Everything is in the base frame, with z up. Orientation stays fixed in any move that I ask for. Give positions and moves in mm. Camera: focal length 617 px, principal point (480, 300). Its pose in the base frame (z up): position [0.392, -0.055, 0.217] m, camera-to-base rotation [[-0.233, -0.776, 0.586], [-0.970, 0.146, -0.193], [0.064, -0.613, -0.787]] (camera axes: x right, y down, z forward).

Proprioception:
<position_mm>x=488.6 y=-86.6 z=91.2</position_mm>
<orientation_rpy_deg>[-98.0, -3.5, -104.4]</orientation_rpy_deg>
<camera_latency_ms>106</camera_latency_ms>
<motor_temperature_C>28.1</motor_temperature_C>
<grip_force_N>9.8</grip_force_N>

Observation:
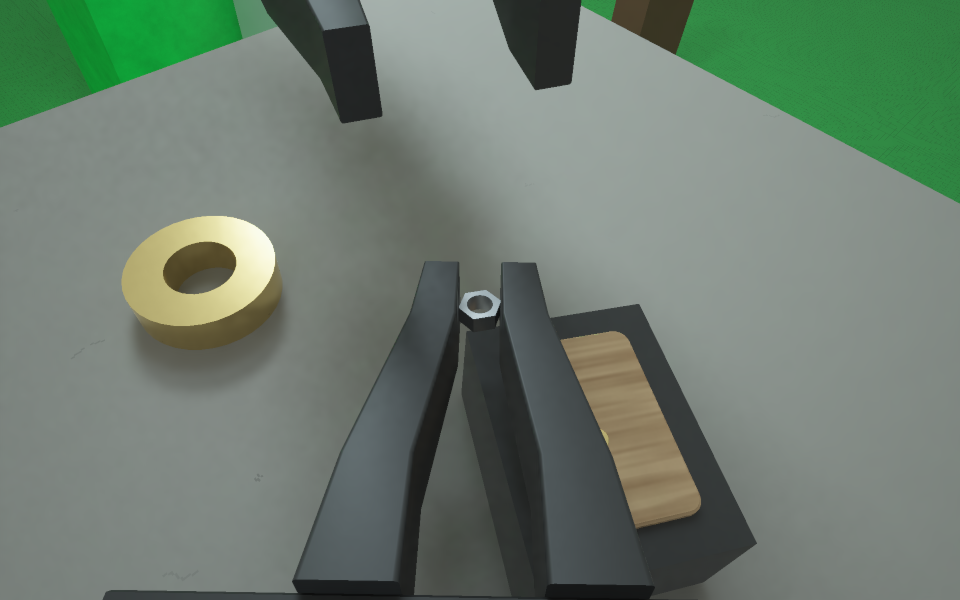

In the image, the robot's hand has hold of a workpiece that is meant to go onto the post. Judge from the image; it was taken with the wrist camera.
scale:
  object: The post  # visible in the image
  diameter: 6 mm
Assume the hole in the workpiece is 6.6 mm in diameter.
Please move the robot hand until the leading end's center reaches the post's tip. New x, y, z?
x=453.7 y=-108.4 z=82.7
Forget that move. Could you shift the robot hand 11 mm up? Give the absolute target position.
x=488.6 y=-86.6 z=102.2
